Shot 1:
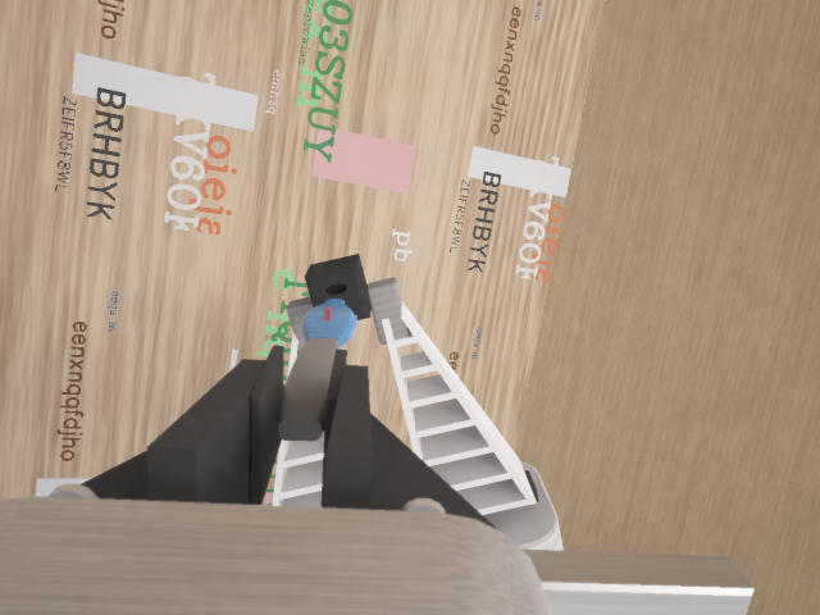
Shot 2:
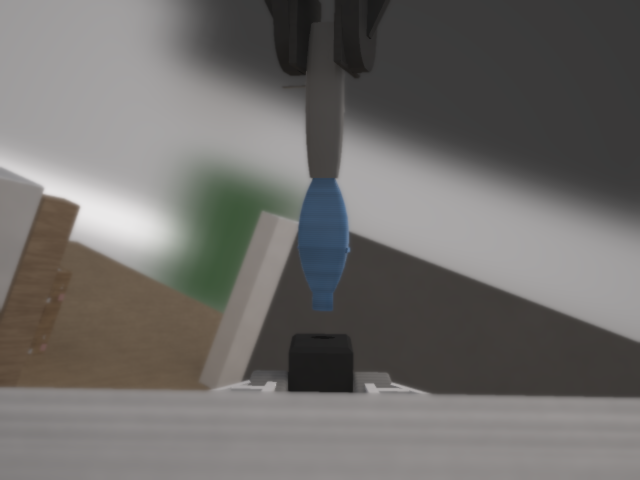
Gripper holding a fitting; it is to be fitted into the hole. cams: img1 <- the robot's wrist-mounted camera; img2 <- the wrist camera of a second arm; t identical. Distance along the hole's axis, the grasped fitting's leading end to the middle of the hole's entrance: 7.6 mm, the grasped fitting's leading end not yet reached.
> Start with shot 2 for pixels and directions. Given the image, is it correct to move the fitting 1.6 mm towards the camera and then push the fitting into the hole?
No. That move goes the wrong way. Roll the fitting 15° counterclockwise, as seen from its back end. Move the fitting 1.6 mm away from the camera. Then push it straight in.
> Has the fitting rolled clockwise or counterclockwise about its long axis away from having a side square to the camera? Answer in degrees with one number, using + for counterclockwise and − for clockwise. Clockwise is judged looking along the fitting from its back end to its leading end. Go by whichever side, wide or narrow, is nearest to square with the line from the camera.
-15
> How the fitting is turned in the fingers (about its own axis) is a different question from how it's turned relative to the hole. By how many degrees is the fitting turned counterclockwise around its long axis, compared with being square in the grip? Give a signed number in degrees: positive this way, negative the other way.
3
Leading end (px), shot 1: (335, 301)
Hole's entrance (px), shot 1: (336, 289)
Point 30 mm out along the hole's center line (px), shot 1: (327, 322)
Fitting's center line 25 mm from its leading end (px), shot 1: (326, 332)
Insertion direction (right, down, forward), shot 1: [-0.05, -0.30, 0.95]
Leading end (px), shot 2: (322, 310)
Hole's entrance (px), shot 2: (322, 337)
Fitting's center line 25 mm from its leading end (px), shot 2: (323, 213)
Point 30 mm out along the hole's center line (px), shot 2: (324, 223)
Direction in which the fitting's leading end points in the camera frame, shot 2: [-0.01, 1.00, 0.06]
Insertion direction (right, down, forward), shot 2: [-0.02, 1.00, 0.06]
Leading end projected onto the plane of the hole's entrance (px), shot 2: (321, 338)
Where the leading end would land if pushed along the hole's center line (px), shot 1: (337, 294)
